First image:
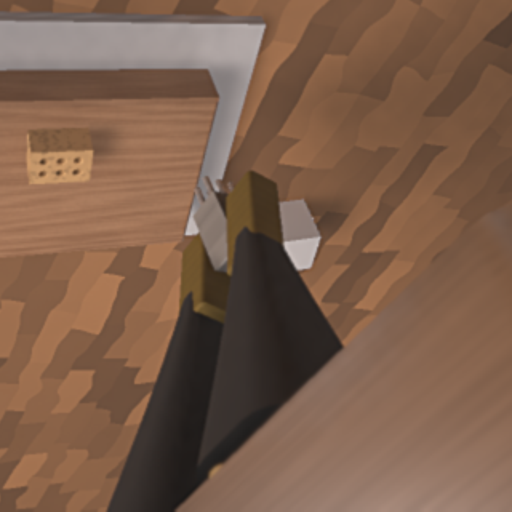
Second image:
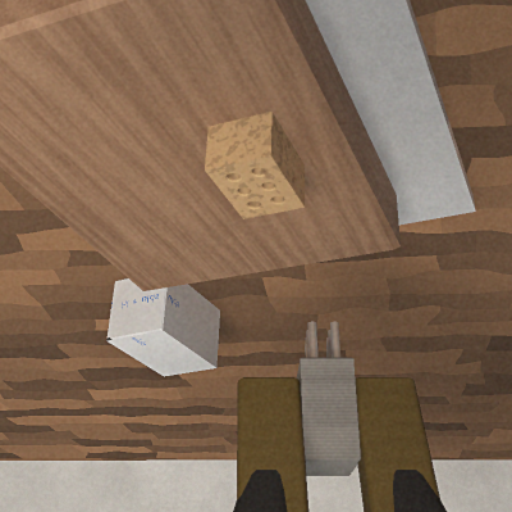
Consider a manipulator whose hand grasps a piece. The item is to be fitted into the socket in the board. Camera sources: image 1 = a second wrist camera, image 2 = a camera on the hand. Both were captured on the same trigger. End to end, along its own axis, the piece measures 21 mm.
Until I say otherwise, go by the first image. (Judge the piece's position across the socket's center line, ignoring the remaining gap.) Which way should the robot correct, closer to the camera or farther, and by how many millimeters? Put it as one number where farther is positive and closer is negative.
-11.4 mm
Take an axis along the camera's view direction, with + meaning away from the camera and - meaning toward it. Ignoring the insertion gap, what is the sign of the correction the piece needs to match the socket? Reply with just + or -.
-
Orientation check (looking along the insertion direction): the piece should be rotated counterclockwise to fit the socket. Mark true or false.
True
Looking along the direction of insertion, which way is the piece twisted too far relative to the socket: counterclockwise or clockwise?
clockwise
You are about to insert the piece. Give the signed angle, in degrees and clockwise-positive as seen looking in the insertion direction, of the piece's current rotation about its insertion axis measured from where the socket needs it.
+23°
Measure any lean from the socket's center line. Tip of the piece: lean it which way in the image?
Right
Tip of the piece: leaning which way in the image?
Left
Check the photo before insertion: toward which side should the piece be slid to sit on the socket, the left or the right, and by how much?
The left, 30.4 mm
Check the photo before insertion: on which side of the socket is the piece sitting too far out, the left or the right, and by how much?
The right, 30.4 mm
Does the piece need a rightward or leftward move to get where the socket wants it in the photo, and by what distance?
Leftward, 30.4 mm
